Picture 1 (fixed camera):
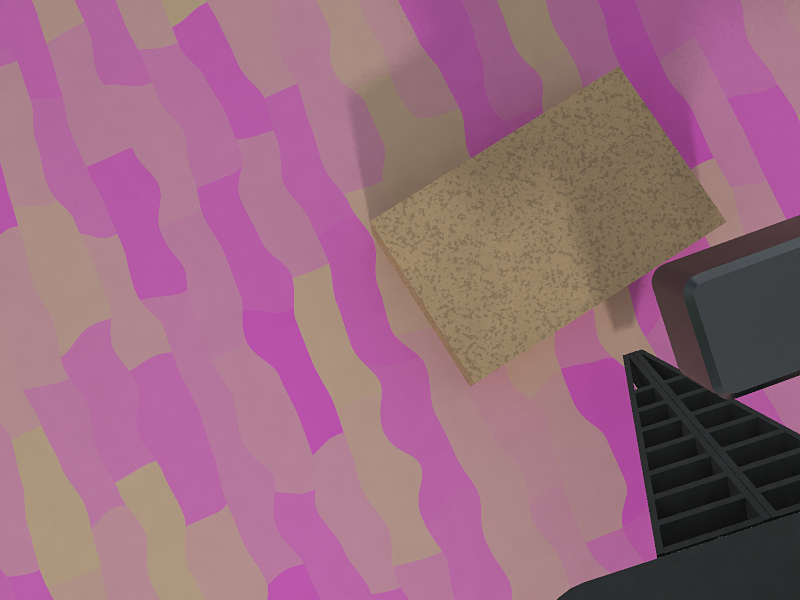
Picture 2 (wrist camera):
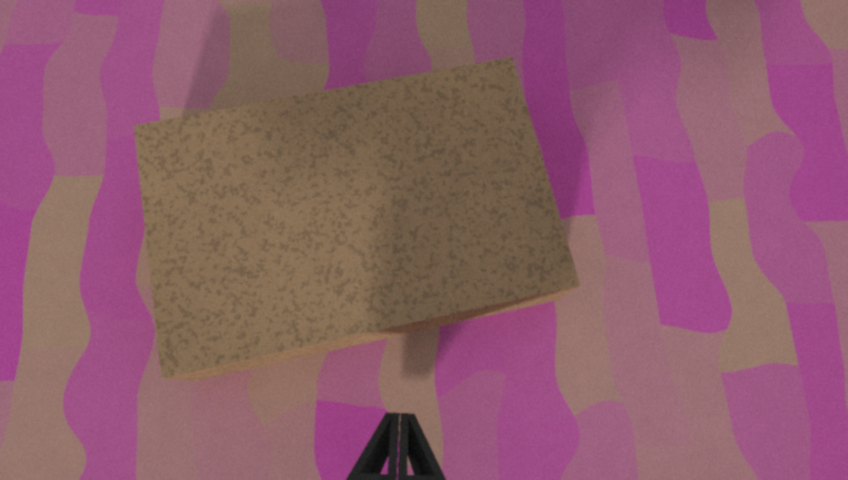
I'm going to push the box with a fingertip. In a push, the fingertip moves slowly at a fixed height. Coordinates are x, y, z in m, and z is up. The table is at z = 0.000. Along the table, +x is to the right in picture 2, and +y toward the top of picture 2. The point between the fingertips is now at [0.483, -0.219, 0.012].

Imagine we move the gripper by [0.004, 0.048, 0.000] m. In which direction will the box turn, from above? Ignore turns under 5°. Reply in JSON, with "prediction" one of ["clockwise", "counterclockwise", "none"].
{"prediction": "counterclockwise"}
